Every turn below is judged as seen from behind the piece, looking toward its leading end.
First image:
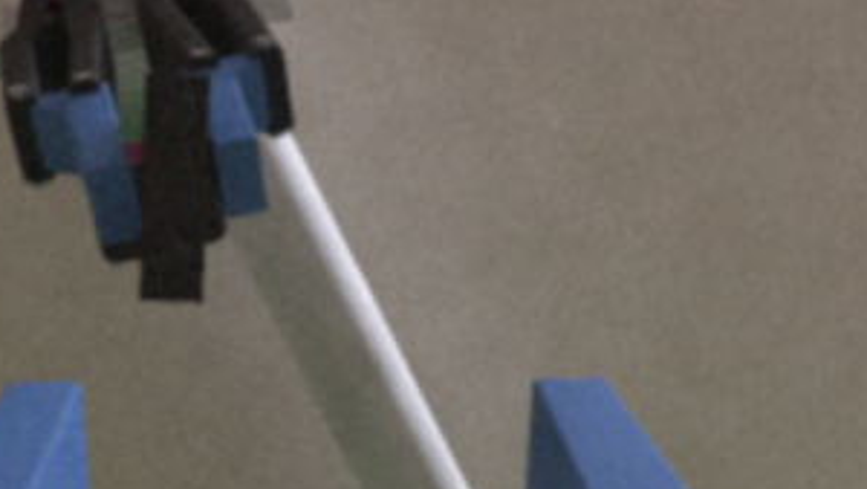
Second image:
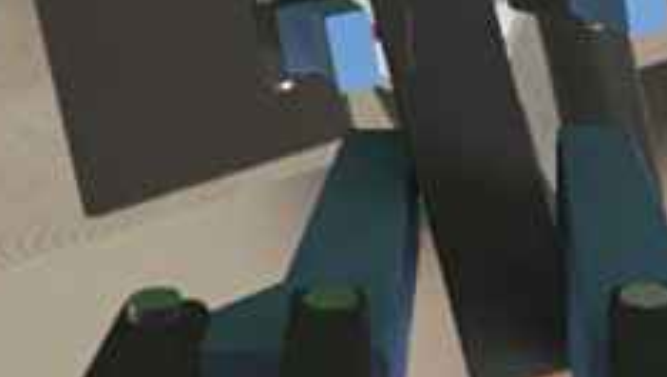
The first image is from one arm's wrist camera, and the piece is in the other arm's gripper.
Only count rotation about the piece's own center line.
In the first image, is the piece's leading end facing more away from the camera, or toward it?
Toward
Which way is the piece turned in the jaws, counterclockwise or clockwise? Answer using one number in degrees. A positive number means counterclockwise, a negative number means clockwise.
14
